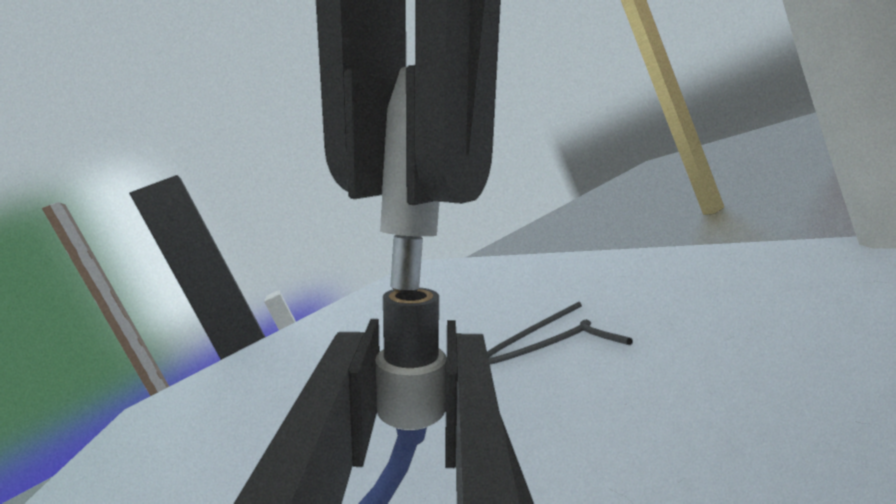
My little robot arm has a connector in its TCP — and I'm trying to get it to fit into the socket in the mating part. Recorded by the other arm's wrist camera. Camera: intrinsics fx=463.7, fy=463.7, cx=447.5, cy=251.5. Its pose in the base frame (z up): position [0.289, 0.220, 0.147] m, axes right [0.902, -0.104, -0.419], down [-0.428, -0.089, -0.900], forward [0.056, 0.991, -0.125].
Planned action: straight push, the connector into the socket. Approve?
Not yet. Swing the connector's tail end 4 degrees left and 6 degrees toward the camera, pivoting on its tip. Shift the connector 1.2 mm right and 1.6 mm toward the camera. Then push it straight in.

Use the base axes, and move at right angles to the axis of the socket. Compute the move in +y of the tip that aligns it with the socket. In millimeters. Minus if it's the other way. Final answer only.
-1.6

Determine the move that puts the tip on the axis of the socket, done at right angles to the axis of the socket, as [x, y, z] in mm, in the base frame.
[1.0, -1.6, -0.7]

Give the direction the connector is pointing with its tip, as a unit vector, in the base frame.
[-0.49, 0.05, -0.87]

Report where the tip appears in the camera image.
[404, 291]

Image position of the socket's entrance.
[411, 295]

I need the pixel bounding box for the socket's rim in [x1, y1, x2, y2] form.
[395, 290, 427, 301]

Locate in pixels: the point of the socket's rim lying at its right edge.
[427, 295]

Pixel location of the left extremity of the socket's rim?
[394, 295]

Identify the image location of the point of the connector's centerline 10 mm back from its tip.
[408, 238]

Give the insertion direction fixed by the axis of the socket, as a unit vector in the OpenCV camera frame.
[-0.02, 0.97, 0.24]

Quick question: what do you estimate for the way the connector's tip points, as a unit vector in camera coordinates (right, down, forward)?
[-0.08, 0.99, 0.13]

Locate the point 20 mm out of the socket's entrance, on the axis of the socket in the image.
[410, 187]

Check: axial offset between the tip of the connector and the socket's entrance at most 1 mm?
yes

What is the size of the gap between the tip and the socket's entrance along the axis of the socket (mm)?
0.4

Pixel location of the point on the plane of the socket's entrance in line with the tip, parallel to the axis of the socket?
[404, 293]

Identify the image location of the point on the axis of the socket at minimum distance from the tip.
[411, 293]

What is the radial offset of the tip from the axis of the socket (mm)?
2.0
